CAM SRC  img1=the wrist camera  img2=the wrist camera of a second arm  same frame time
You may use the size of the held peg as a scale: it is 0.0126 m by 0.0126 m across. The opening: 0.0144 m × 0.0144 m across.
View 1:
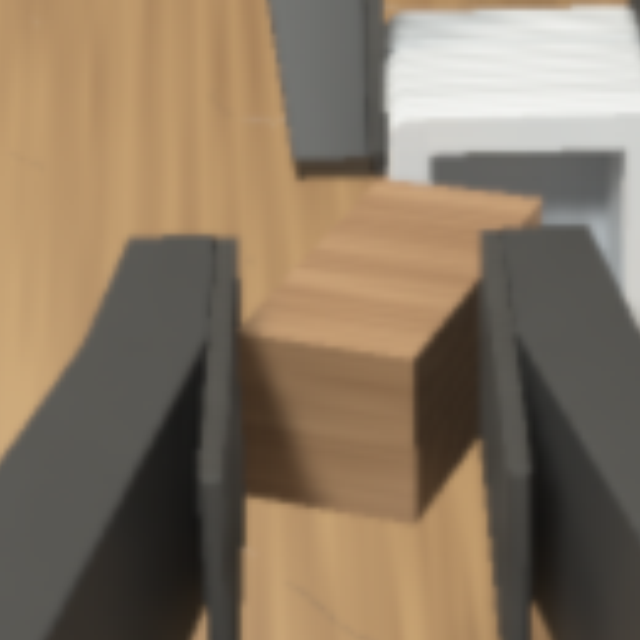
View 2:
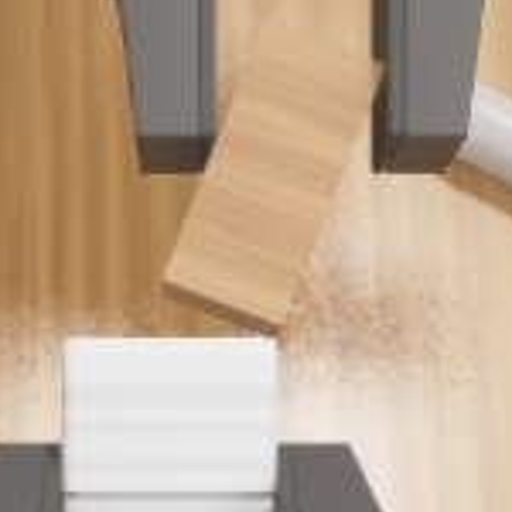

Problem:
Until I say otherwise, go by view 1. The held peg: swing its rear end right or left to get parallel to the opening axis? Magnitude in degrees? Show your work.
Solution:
Tip at [461, 265]
20 mm back along its center line: [365, 381]
If it were straight, that would be at [473, 389]
The difference has a component of 106.2 px left
At about 14.53 px/mm, that's 106.2 / 14.53 = 7.3 mm
Its rear end leans asin(7.3 / 20) = 21° that way, so its tip points right
=> right, 21 deg
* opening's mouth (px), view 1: [528, 240]
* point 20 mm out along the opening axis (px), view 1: [545, 360]
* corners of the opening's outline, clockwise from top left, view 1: [431, 156], [624, 151], [621, 322], [434, 327]
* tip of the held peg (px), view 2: [221, 311]
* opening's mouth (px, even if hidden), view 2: [168, 351]
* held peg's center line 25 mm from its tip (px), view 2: [312, 79]
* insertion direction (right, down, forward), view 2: [0.00, 1.00, -0.02]
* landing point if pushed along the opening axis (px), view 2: [221, 351]
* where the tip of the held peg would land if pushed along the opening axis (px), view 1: [458, 243]
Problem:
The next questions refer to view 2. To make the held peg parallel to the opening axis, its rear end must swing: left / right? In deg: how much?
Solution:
left, 22 deg
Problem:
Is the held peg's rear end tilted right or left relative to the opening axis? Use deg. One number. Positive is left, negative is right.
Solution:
-22
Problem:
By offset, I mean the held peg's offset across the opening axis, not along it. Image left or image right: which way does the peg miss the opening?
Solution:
Image right
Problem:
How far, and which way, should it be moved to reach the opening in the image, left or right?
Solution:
5.2 mm left
